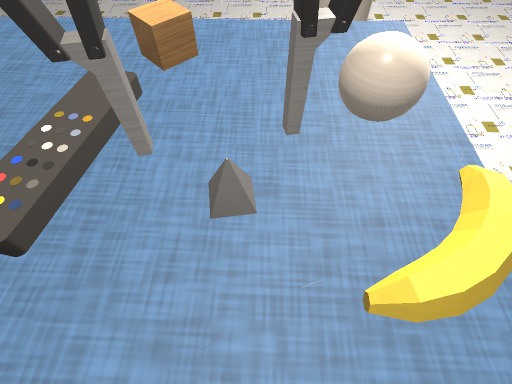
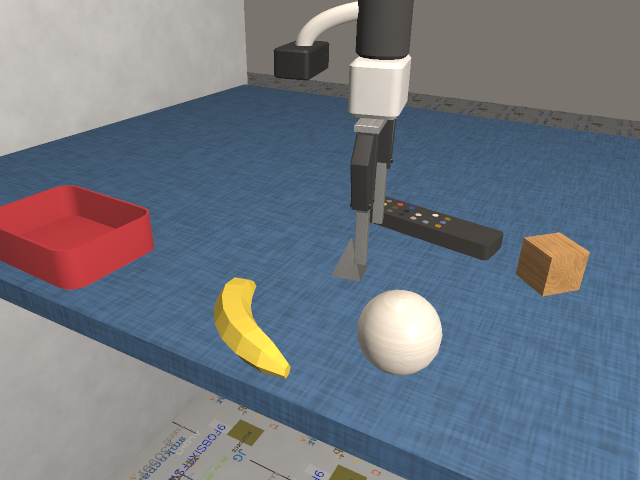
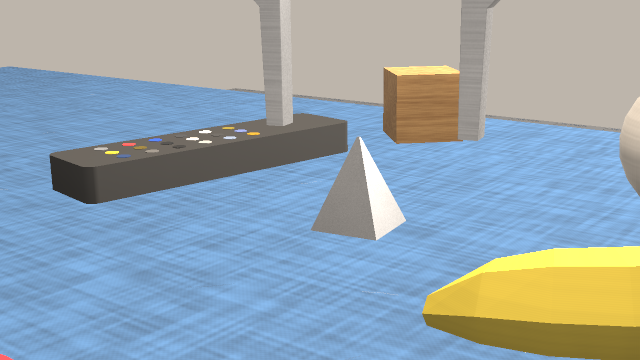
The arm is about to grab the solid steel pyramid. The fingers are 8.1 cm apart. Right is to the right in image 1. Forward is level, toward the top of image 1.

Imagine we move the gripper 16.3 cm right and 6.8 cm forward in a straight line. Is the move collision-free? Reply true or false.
false
